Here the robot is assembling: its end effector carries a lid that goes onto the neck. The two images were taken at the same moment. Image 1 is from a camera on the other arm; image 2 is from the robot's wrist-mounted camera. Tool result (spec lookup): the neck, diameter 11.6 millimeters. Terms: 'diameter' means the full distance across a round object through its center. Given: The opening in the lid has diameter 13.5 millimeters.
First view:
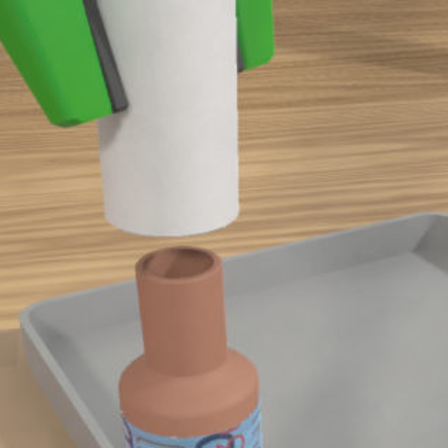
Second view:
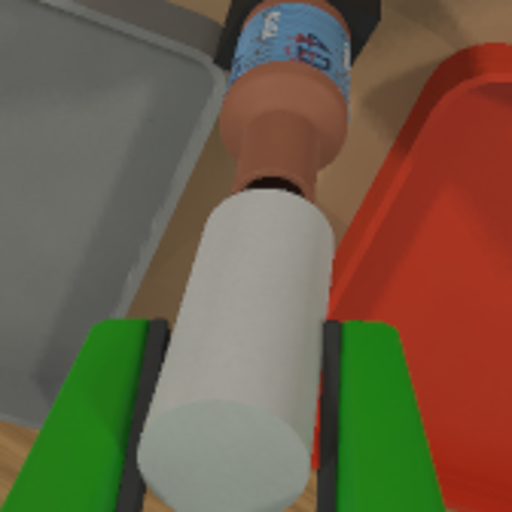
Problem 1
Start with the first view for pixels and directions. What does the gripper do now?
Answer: It's lined up and straight, so guide it straight on.

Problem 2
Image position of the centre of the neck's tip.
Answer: [178, 263]

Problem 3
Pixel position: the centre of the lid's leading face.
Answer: [172, 214]

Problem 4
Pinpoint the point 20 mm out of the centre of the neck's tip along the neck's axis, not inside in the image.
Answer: [165, 112]

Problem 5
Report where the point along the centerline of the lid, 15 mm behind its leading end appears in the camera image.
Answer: [166, 95]

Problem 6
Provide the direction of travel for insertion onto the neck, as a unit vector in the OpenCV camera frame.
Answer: [0.02, 0.83, 0.55]

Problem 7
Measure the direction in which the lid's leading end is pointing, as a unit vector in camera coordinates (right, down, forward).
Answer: [-0.01, 0.85, 0.52]

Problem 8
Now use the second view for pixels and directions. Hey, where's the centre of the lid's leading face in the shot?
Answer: [269, 240]

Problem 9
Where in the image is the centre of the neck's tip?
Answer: [272, 204]

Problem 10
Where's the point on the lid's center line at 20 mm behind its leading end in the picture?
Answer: [243, 368]

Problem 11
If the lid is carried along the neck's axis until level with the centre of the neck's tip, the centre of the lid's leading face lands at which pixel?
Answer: [274, 205]

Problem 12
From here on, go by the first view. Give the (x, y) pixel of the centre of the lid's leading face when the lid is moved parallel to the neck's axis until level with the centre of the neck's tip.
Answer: [176, 263]

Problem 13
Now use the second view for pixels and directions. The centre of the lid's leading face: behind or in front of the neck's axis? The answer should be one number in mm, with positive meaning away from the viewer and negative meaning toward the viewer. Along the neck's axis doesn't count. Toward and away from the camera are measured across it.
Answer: 0

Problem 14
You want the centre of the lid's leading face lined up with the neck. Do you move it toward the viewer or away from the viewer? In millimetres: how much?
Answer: 0 mm
